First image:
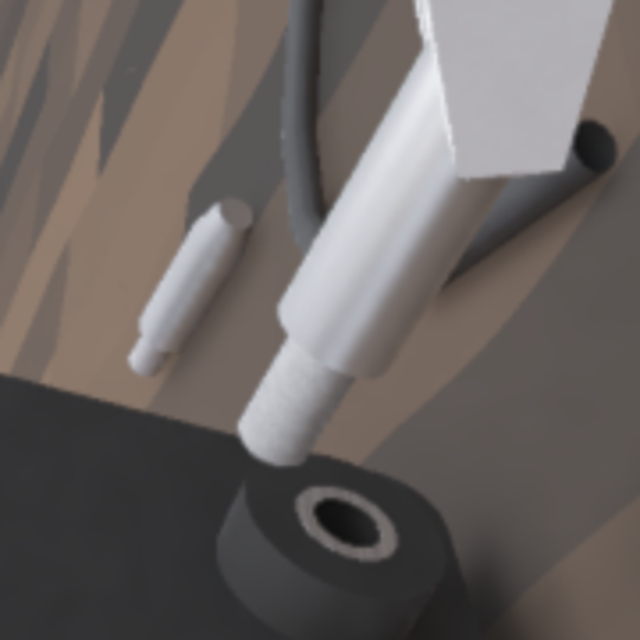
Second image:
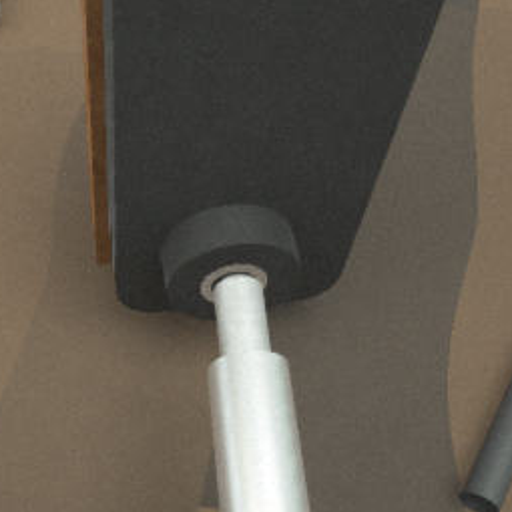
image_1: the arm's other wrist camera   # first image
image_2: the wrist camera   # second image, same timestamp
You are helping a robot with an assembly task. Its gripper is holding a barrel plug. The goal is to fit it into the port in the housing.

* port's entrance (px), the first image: (347, 523)
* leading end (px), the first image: (268, 447)
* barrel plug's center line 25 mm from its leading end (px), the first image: (434, 170)
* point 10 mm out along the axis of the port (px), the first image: (400, 426)
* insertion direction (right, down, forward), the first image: [-0.44, 0.70, 0.56]
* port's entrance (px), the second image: (233, 284)
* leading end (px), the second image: (237, 283)
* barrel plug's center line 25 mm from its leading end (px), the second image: (262, 493)
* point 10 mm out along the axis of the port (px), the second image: (247, 351)
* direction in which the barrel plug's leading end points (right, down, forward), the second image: [0.00, -0.87, 0.50]
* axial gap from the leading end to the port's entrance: 6.2 mm
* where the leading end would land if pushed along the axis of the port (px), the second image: (228, 241)
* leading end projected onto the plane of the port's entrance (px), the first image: (238, 509)
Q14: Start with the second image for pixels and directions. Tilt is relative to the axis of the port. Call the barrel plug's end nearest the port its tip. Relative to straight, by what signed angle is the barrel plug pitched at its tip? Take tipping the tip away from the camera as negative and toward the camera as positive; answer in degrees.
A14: +2.4°
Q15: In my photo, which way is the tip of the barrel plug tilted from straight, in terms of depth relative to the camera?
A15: Toward the camera
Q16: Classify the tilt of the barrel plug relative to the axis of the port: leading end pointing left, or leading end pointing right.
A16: right
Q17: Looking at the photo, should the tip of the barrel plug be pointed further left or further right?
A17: It should be pointed further left.
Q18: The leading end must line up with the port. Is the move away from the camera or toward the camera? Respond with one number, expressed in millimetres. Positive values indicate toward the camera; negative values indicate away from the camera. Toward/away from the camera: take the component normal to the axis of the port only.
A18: -9.5
